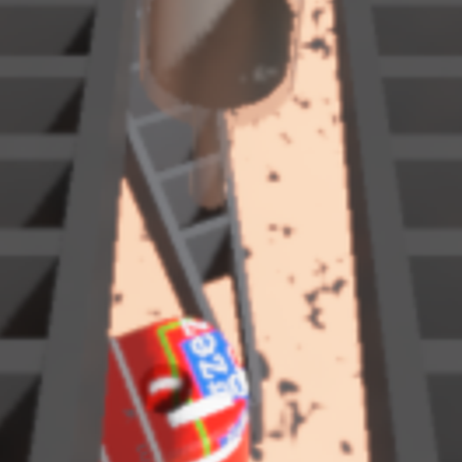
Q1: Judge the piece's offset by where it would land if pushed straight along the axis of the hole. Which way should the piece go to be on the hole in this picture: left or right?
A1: left

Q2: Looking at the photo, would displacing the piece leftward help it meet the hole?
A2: Yes

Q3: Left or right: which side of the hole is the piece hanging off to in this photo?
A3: right

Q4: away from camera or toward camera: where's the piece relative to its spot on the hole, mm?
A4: away from camera, 7 mm

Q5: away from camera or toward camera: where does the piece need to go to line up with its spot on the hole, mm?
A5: toward camera, 7 mm

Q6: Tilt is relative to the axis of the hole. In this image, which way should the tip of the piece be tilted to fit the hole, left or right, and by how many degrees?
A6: Right, 5 degrees

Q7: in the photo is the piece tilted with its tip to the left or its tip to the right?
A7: left

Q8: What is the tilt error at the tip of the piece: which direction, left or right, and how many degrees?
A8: Left, 5°
